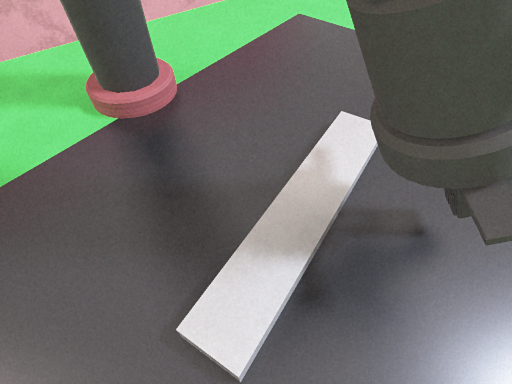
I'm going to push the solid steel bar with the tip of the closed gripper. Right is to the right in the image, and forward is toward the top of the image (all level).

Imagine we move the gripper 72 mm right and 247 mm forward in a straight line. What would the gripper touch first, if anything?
Nothing
